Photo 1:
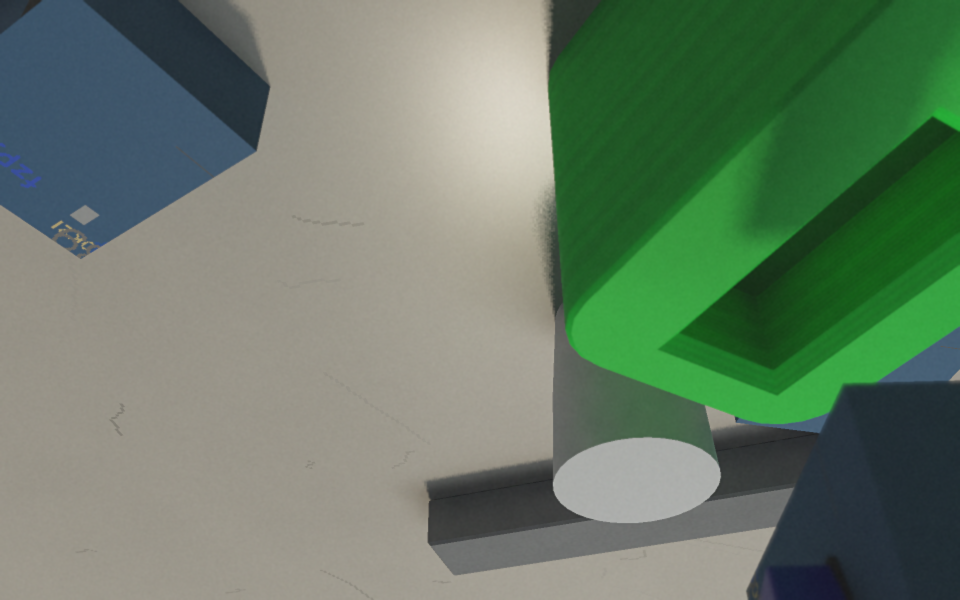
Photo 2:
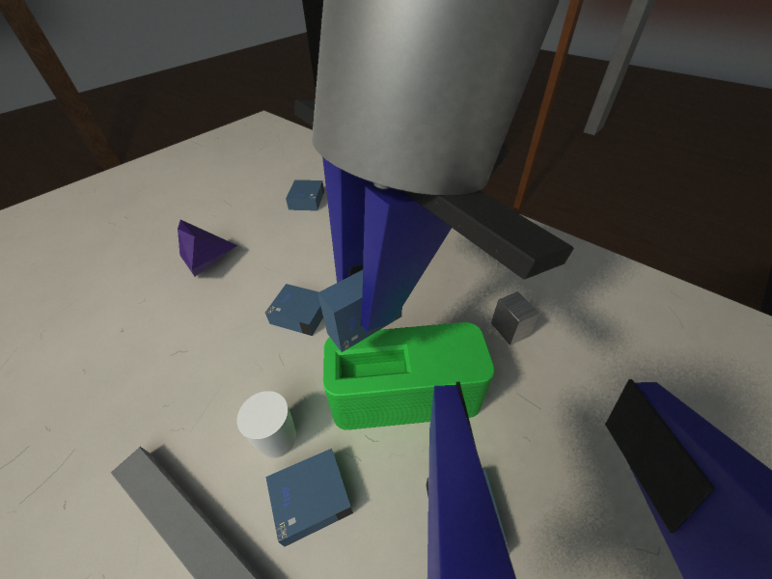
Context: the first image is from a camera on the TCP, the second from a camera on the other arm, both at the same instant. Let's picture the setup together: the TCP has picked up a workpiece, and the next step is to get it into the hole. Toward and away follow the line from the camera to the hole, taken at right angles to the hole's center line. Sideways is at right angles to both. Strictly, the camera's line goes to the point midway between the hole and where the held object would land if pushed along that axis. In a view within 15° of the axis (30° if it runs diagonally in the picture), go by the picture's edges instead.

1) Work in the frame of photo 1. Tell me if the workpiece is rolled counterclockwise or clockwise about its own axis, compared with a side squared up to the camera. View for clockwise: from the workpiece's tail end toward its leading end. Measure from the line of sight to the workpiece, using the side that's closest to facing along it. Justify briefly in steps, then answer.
Across its leading end, its midline runs from [787, 503] to [943, 499]
Square to the camera, that would run from [786, 518] to [947, 483]
So it's rolled about 24° clockwise
Answer: clockwise
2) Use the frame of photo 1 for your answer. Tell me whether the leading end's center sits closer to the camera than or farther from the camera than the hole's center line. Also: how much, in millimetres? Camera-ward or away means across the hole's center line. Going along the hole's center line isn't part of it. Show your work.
Photo 1: leading end at [865, 501], hole at [846, 273]
Photo 2: leading end at [365, 324], hole at [372, 361]
Let g be the gap along the axis, d the offset away from photo 1's camera, and s the offset to the right in photo 1
s ≈ -4.1 mm
In photo 1 it looks 18.8 mm out along the axis: 0.78 g + 0.63 d + 0.02 s = 18.8
In photo 2 it looks 17.7 mm out along the axis: 0.53 g - 0.69 d - 0.49 s = 17.7
Solving: g = 26.3 mm, d = -2.6 mm
Answer: closer, 2.6 mm
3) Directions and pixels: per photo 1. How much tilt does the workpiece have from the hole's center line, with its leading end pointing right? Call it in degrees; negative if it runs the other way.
-1
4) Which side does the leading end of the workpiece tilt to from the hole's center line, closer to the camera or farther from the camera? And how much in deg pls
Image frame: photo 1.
closer, 1°
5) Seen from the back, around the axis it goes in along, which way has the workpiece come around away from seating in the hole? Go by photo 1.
Counterclockwise
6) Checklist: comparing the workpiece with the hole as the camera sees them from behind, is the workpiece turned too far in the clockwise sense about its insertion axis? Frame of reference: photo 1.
No
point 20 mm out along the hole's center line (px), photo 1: [899, 441]
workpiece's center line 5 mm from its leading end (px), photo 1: [882, 556]
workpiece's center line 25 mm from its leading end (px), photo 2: [361, 290]
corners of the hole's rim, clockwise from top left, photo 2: [338, 353], [404, 347], [407, 370], [338, 376]
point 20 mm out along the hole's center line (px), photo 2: [370, 339]
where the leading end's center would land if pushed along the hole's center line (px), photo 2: [368, 354]
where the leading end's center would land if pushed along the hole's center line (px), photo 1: [800, 270]
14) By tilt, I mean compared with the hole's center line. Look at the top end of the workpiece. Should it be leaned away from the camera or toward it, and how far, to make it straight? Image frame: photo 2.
Away from the camera, 2 degrees
